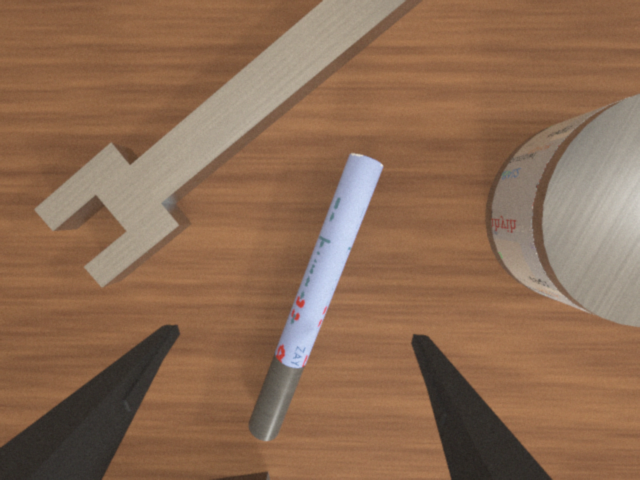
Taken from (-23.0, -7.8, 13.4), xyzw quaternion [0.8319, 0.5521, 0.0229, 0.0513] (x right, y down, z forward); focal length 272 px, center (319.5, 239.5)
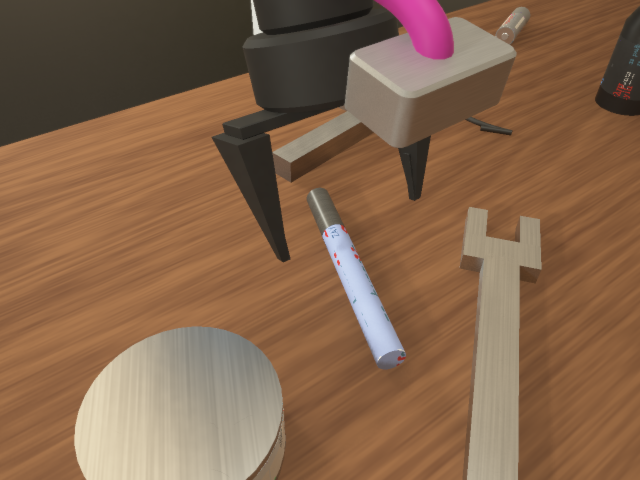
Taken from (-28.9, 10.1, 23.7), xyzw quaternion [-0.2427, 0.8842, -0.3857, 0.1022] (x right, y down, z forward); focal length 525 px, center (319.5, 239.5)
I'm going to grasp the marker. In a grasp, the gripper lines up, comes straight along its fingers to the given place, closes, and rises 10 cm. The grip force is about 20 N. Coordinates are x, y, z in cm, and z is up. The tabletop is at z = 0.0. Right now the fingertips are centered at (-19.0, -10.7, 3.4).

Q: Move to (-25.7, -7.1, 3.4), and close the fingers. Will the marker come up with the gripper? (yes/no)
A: no

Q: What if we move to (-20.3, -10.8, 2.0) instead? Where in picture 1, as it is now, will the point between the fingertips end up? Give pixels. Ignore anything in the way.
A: (285, 293)

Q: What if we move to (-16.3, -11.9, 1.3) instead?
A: (299, 374)

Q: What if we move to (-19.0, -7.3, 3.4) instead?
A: (375, 301)

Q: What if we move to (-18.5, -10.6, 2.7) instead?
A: (303, 337)

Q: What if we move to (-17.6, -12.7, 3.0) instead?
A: (264, 377)
